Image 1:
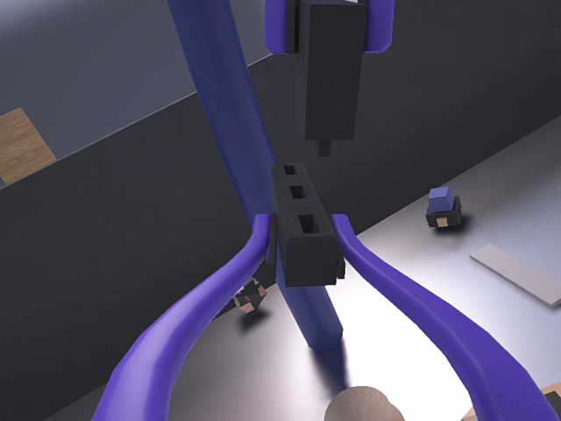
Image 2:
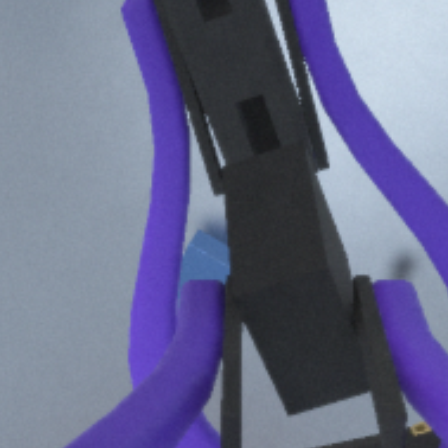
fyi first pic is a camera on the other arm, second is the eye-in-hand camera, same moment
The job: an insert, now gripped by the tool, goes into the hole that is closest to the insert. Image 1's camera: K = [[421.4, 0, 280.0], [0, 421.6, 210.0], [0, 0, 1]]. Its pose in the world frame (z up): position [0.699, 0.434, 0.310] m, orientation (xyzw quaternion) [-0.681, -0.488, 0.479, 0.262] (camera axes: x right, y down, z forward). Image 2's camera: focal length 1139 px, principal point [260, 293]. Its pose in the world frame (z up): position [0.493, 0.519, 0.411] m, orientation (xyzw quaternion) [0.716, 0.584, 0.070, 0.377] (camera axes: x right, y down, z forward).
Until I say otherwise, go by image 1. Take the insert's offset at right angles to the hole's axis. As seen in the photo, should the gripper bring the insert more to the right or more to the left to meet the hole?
It should bring it more to the left.
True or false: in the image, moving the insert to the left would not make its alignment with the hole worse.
True
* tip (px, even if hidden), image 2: [282, 189]
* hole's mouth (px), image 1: [308, 223]
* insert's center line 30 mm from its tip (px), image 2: [300, 304]
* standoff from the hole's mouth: 23.8 mm
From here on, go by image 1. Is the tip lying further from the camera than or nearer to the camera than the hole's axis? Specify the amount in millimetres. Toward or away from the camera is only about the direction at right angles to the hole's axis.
further, 0.4 mm
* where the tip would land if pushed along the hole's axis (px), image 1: [317, 223]
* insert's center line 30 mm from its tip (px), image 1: [327, 39]
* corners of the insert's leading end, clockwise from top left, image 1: [311, 142], [322, 142], [329, 156], [318, 156]
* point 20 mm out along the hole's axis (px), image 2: [265, 183]
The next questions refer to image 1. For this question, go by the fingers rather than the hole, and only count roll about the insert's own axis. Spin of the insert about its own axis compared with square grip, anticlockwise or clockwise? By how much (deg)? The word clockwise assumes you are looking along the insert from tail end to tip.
anticlockwise, 19.9 deg
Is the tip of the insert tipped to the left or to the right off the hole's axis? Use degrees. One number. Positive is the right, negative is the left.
-1.3
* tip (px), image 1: [320, 149]
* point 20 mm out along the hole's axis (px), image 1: [310, 161]
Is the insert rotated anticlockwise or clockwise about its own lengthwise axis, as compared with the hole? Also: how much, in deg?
anticlockwise, 0.8 deg
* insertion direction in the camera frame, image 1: [0.00, 0.93, 0.37]
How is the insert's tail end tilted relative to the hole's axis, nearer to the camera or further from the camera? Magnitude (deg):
nearer, 6.9 deg
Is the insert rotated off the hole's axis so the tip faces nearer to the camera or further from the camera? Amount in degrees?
further, 6.9 deg
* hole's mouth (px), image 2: [261, 134]
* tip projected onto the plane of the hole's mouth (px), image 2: [276, 130]
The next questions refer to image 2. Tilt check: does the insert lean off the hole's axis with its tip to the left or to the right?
left
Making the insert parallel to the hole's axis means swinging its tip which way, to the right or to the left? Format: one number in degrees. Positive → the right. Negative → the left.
1.8
